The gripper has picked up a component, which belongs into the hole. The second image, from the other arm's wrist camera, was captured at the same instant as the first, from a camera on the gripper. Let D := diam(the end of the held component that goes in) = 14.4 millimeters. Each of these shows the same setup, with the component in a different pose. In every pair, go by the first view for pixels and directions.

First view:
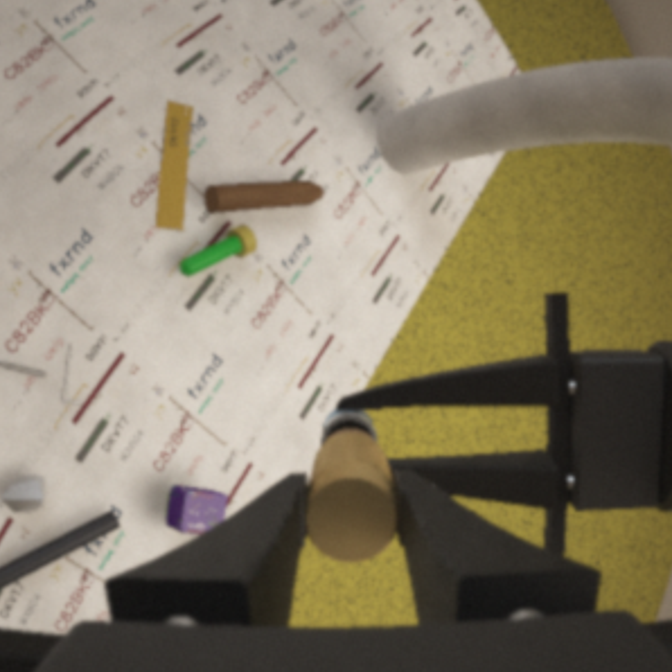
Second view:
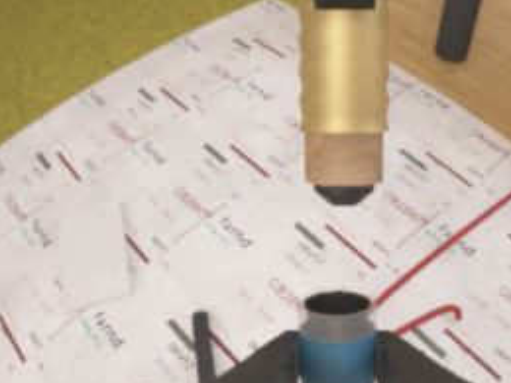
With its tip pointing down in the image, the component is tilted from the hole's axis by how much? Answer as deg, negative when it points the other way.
0
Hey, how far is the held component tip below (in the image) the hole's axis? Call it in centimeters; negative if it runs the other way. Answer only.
-0.18
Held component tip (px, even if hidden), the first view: [350, 455]
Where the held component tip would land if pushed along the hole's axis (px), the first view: [348, 438]
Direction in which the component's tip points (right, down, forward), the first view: [-0.01, -0.22, 0.98]

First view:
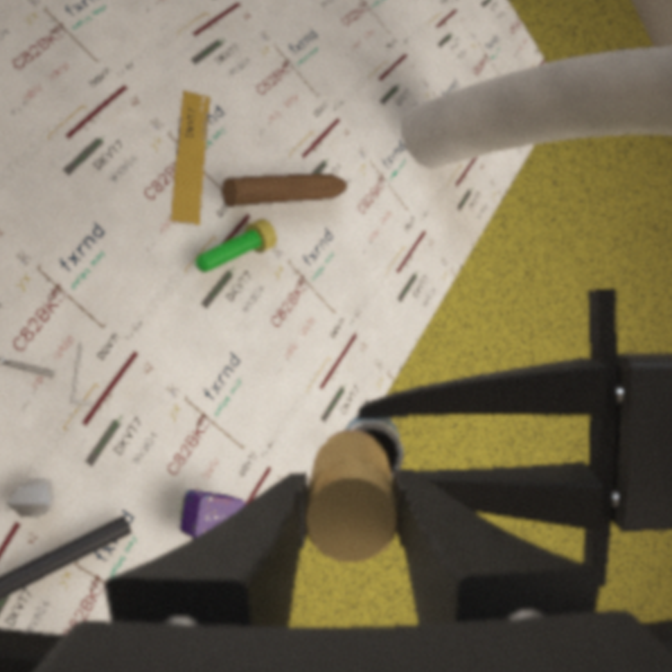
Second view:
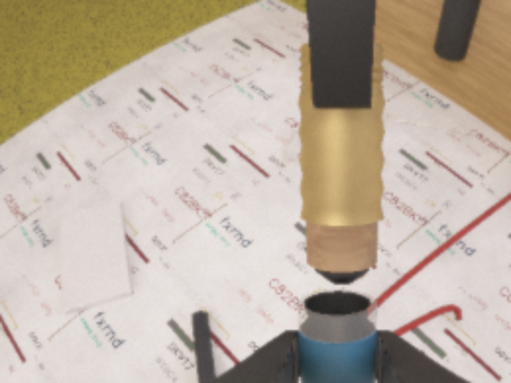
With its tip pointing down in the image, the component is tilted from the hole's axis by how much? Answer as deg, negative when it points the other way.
0
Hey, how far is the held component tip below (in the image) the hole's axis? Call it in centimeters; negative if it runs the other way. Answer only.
-0.09
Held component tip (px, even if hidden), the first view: [350, 455]
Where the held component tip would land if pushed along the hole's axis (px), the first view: [350, 452]
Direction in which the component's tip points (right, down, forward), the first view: [-0.01, -0.22, 0.98]

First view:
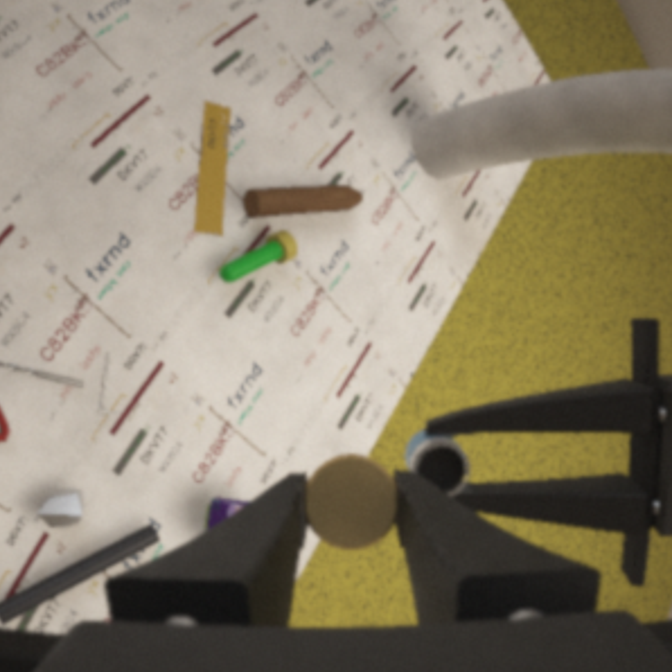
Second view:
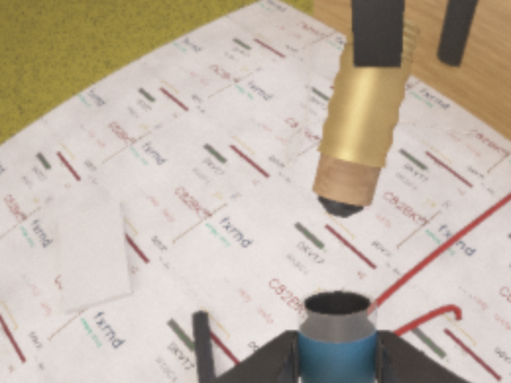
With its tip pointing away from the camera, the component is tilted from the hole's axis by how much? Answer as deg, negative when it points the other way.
13
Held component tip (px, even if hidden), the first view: [350, 489]
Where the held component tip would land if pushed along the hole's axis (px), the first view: [350, 475]
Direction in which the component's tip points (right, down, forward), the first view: [0.00, 0.02, 1.00]

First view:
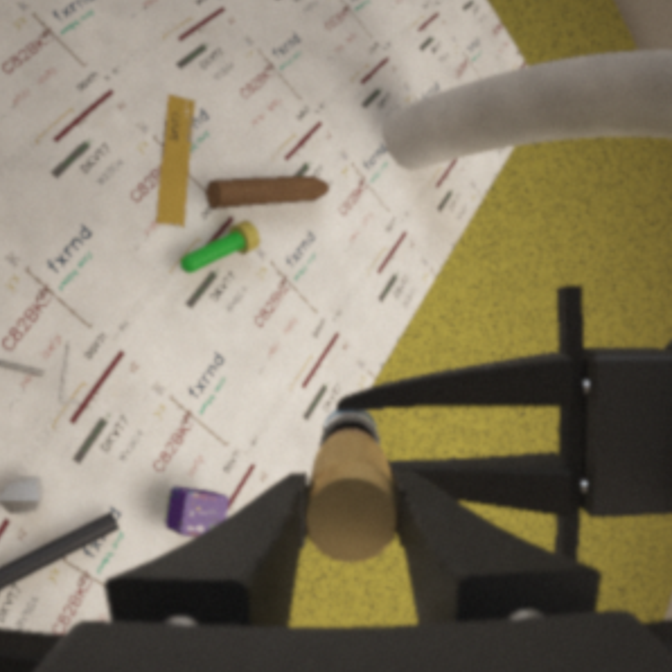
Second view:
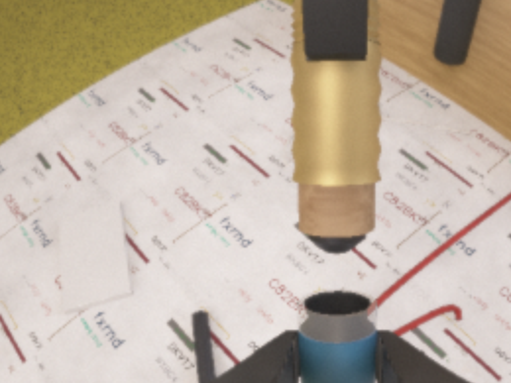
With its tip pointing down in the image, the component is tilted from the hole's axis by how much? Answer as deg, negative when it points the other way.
0
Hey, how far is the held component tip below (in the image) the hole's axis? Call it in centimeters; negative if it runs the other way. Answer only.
0.00
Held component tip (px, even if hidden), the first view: [350, 455]
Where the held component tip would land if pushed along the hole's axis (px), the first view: [350, 445]
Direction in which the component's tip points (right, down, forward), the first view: [-0.01, -0.22, 0.98]
